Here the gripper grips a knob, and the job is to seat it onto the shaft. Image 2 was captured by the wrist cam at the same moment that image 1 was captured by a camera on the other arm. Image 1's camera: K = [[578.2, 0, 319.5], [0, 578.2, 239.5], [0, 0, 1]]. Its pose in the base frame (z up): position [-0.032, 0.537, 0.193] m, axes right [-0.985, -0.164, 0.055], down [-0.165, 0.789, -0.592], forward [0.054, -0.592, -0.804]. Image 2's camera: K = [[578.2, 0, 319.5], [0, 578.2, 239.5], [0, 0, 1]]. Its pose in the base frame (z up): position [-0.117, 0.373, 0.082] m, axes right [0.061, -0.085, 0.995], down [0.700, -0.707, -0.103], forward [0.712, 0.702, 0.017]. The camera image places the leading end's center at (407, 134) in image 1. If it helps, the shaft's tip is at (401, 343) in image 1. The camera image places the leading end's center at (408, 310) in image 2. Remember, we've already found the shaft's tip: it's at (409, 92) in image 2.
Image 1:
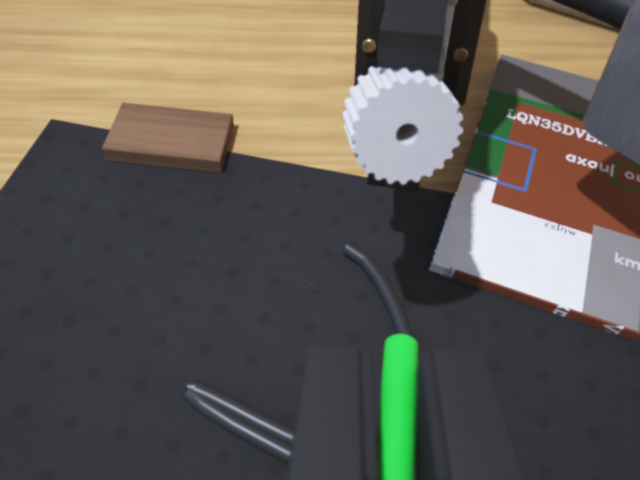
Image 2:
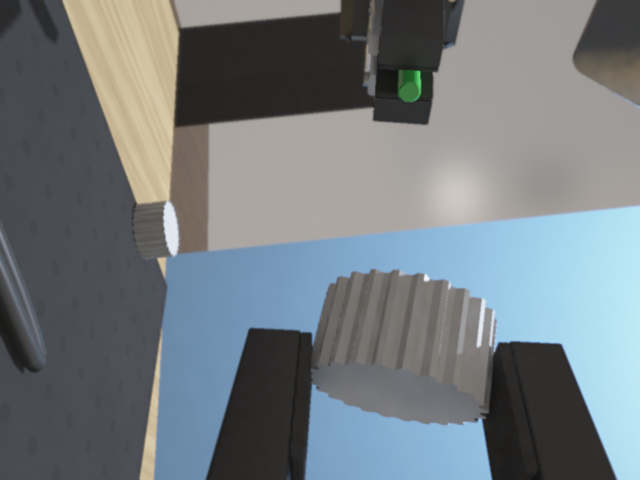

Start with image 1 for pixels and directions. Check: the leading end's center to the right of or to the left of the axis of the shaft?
Left

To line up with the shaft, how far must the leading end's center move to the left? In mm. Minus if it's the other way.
-1.6

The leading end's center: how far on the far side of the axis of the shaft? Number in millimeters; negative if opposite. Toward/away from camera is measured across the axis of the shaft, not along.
-0.2

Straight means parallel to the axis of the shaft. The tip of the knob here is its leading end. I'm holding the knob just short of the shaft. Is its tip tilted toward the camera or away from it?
Toward the camera.

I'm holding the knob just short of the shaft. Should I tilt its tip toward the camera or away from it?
Away from the camera.
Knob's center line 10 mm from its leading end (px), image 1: (398, 117)
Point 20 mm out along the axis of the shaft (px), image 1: (406, 258)
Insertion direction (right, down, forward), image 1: [-0.15, 0.66, -0.73]
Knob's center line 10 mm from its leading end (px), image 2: (398, 369)
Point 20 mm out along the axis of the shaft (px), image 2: (409, 143)
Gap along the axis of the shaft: 63.5 mm
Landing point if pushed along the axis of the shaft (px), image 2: (408, 98)
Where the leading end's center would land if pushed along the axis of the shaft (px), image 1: (391, 342)

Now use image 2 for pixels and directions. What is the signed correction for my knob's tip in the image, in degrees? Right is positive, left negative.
-9°

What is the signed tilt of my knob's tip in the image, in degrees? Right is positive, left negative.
9°

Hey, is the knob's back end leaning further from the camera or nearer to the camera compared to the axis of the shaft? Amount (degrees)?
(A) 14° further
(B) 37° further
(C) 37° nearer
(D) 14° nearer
A

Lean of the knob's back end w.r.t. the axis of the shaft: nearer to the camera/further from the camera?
Further
